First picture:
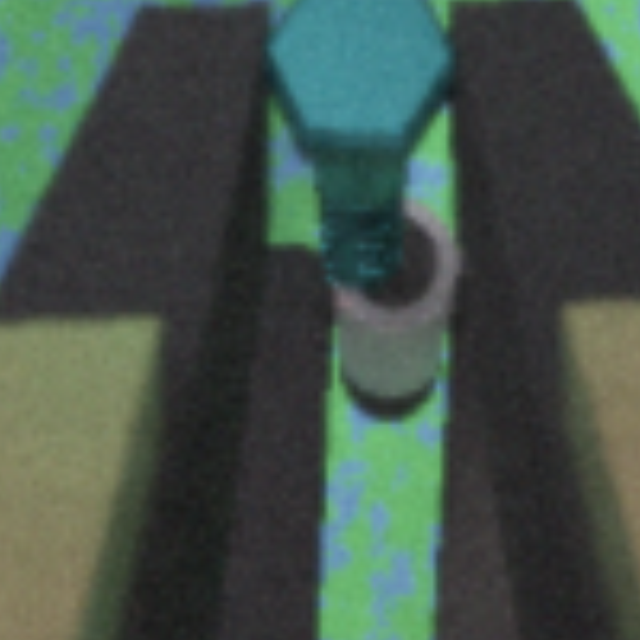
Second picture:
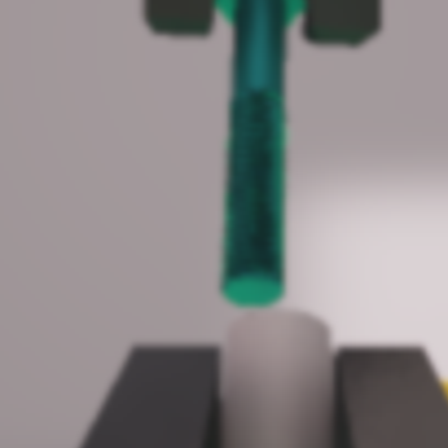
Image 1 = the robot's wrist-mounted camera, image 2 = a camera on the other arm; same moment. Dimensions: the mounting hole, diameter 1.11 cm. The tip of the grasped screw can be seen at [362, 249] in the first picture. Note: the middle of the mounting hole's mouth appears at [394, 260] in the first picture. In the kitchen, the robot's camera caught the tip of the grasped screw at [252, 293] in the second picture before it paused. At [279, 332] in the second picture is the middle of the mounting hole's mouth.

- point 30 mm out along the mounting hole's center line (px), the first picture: [398, 188]
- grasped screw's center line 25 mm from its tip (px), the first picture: [361, 188]
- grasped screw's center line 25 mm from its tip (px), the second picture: [256, 155]
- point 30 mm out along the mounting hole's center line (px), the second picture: [280, 162]
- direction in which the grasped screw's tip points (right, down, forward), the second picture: [0.01, 0.75, -0.66]
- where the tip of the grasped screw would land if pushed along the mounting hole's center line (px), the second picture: [252, 331]
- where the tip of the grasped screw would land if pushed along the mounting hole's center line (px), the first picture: [362, 262]
